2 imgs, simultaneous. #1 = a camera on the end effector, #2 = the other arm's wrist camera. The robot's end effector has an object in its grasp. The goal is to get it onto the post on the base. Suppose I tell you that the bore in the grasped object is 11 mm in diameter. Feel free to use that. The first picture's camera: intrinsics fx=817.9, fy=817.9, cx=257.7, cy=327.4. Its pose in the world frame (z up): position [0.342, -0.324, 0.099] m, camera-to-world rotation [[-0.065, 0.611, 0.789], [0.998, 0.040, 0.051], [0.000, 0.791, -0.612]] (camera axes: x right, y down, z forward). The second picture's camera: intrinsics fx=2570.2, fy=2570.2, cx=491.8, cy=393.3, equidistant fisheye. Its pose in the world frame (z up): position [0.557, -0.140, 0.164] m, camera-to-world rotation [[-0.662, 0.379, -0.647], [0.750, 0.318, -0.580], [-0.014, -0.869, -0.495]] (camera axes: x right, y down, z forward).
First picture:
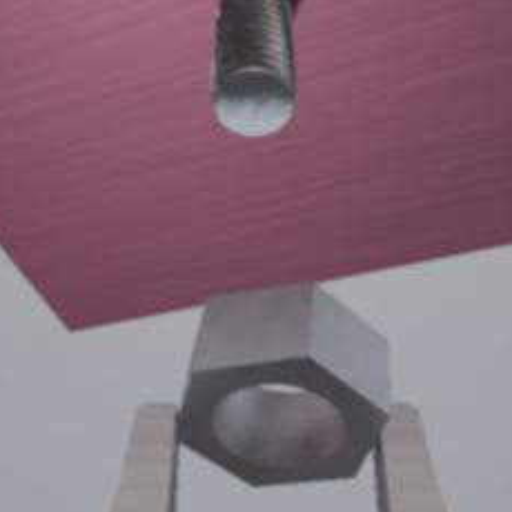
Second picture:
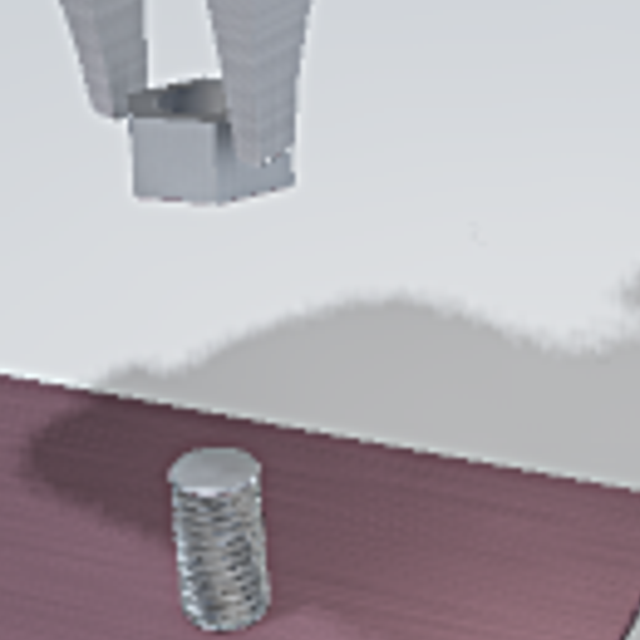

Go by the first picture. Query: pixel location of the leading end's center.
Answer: (285, 351)
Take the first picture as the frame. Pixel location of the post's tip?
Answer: (253, 104)
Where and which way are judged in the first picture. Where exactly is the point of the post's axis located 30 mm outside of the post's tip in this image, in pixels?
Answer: (252, 306)
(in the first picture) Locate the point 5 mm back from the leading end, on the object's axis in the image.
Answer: (281, 395)
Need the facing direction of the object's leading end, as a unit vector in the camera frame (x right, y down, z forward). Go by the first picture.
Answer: [0.09, -0.71, 0.69]
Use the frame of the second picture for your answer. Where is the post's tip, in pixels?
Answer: (214, 468)
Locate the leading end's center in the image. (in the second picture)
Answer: (212, 180)
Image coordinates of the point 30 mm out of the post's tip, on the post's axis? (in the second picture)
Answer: (194, 219)
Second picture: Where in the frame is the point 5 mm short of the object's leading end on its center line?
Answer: (209, 132)
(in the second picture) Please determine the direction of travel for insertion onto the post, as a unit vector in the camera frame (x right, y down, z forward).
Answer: [0.01, 0.87, 0.49]
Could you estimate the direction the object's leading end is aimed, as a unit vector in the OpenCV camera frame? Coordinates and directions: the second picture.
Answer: [0.02, 0.93, 0.36]
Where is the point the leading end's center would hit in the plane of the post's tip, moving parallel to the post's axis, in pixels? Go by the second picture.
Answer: (233, 477)
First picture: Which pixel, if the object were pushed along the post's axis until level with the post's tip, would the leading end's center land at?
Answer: (279, 104)
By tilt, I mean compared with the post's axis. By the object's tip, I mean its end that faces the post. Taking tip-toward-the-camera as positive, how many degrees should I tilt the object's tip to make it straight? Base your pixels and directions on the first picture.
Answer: 6 degrees
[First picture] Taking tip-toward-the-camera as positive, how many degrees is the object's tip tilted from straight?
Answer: -6 degrees
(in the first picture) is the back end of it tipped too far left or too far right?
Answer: left
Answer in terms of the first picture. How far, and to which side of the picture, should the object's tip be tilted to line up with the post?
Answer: 5° to the left
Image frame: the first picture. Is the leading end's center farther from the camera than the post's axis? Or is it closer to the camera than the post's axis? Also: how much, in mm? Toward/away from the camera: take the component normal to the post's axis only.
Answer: Farther, 0.1 mm
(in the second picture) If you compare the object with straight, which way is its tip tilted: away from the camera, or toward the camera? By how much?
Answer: Toward the camera, 8 degrees
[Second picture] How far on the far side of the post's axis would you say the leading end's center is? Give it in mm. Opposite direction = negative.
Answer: -2.1
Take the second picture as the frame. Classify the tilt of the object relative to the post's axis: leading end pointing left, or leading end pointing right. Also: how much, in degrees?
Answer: Left, 1°
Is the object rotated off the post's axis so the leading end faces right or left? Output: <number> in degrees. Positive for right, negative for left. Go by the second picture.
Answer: -1
